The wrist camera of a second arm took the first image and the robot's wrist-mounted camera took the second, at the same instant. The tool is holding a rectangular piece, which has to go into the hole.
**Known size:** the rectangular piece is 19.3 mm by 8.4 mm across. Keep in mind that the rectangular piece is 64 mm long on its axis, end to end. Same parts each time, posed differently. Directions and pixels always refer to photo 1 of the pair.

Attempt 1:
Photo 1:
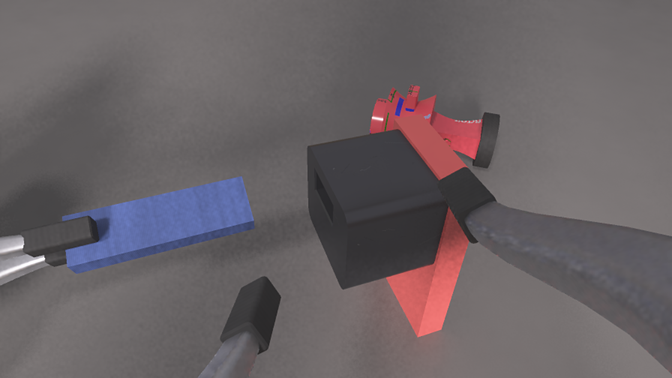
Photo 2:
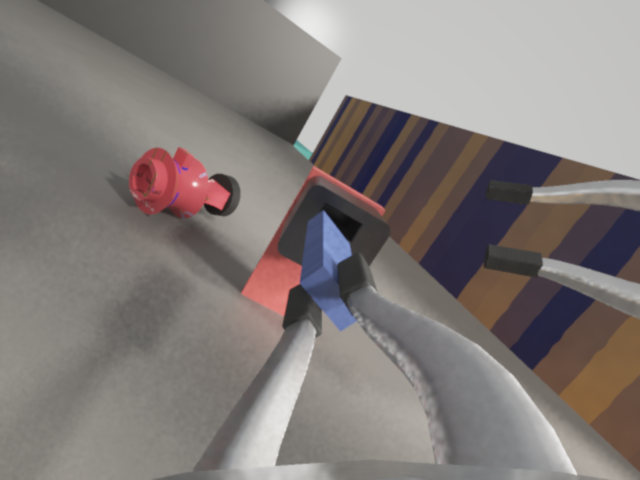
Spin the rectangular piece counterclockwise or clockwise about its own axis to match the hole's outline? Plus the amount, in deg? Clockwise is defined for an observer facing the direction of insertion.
counterclockwise, 23°

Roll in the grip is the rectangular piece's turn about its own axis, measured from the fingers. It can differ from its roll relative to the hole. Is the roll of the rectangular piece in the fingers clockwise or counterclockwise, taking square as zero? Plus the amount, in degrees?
counterclockwise, 6°

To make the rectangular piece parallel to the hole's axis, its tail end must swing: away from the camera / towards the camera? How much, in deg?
towards, 1°

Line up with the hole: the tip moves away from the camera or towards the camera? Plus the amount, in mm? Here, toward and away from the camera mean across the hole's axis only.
towards, 4.8 mm

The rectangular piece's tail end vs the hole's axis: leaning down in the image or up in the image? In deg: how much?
down, 1°

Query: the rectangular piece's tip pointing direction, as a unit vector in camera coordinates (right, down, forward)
[0.94, -0.23, 0.26]

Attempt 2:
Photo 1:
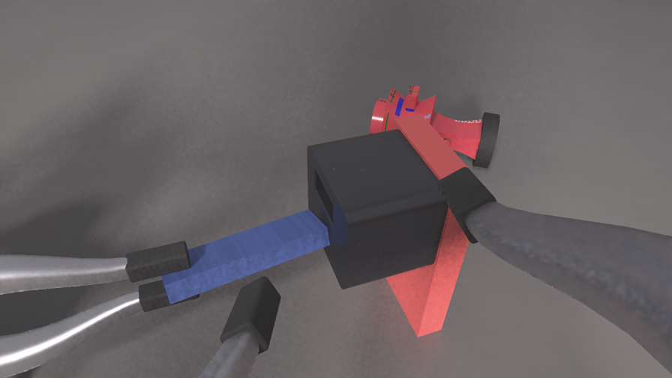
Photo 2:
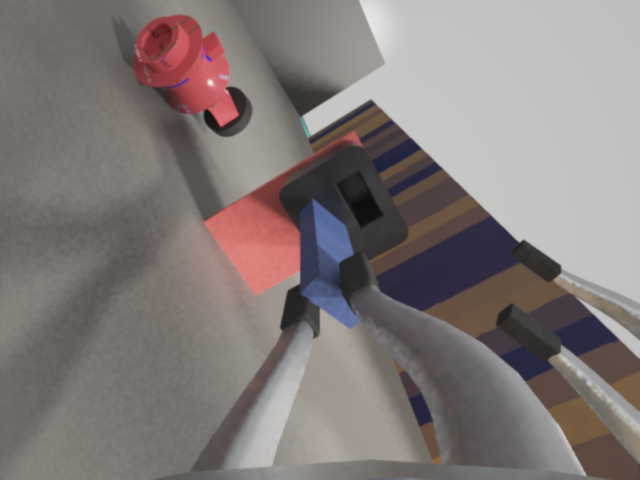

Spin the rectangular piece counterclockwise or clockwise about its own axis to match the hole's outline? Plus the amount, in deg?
clockwise, 18°

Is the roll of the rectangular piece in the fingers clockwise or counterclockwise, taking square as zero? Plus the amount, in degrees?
counterclockwise, 18°

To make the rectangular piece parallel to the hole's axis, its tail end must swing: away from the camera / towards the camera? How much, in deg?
away, 5°

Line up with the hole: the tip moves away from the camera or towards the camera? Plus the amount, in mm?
towards, 13.5 mm

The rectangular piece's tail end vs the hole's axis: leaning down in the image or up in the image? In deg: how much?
down, 6°

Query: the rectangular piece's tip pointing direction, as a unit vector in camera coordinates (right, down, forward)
[0.89, -0.29, 0.36]

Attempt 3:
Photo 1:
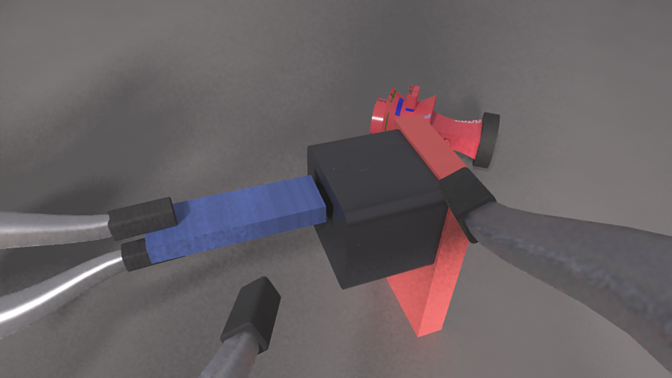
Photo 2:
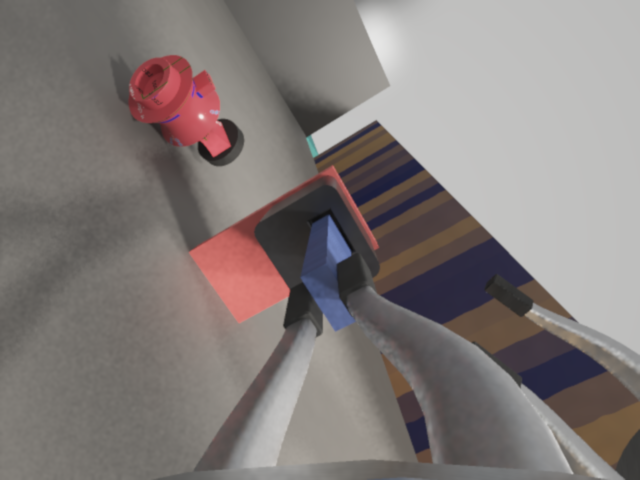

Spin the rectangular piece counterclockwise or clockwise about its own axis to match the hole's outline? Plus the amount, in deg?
0°

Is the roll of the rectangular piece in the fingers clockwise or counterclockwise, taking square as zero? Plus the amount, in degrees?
0°

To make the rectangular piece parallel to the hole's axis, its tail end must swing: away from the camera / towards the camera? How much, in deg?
0°

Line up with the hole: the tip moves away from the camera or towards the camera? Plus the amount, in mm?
away, 0.1 mm

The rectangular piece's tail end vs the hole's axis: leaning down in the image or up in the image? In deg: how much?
0°

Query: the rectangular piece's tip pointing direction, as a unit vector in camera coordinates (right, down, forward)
[0.94, -0.21, 0.28]

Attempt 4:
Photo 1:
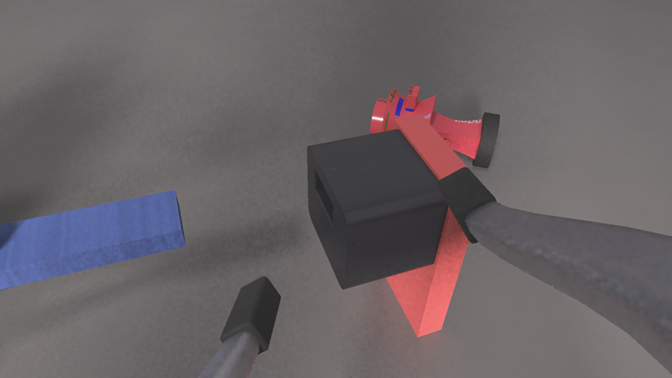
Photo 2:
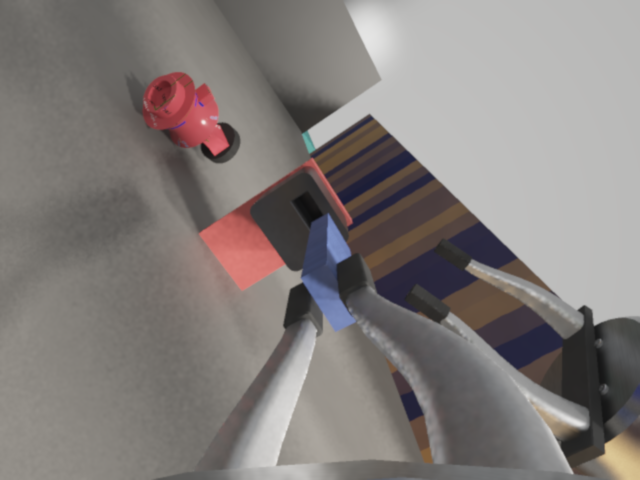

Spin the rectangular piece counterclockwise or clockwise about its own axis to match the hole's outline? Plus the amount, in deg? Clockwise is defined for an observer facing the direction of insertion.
counterclockwise, 2°

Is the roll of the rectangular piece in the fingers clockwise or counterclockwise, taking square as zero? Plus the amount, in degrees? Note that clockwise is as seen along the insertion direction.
0°

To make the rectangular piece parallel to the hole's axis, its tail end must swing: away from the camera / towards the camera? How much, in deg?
0°

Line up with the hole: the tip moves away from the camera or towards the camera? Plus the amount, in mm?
away, 11.7 mm

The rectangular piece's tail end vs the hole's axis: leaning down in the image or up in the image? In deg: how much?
0°

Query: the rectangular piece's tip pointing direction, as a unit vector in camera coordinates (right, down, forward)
[0.94, -0.21, 0.28]
